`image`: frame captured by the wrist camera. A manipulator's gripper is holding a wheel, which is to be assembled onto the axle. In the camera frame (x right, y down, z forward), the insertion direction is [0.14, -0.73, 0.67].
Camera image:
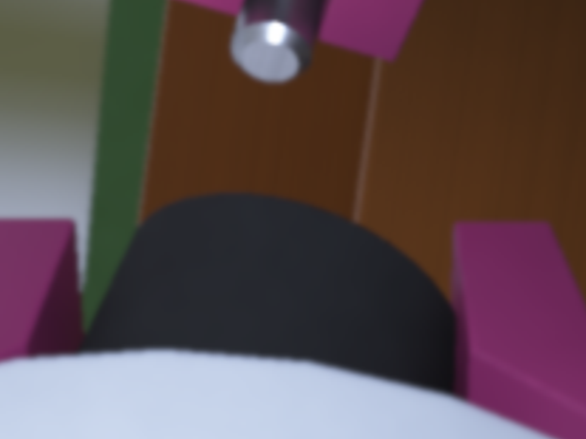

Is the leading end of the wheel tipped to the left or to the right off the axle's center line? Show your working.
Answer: Leading end at (295,303)
10 mm back along its center line: (262,389)
If it were straight, that would be at (278,392)
The difference has a component of 15.8 px to the left
At about 10.87 px/mm, that's 15.8 / 10.87 = 1.5 mm
Its back end leans asin(1.5 / 10) = 9° that way, so its leading end points to the right
=> right
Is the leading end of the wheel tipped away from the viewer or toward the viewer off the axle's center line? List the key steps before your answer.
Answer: If it were straight, the wheel would be seen about 56° from end-on
It's seen about 58° from end-on
Its back end leans 58 - 56 = 2° away from the viewer, so its leading end points toward the viewer
=> toward
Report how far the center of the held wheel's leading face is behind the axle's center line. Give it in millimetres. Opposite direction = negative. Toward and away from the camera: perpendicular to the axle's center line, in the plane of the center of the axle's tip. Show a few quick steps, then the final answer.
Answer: Leading end at (295,303), axle at (269,61)
Gap along the axis ≈ 32.0 mm
Pushed straight on, it lands at (341,65)
Its miss has a component of 10.8 px toward the viewer
Scale that way ≈ 6.16 px/mm
Offset = 10.8 / 6.16 = 1.8 mm
=> -1.8
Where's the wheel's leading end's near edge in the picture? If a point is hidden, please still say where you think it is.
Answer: (320,202)
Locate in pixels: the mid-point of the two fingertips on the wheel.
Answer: (266,314)
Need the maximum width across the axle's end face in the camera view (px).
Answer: 58
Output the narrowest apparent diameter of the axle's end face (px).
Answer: 39
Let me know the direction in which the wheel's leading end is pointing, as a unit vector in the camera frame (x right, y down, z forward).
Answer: [0.29, -0.71, 0.64]
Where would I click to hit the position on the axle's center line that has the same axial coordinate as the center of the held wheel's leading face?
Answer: (213,296)
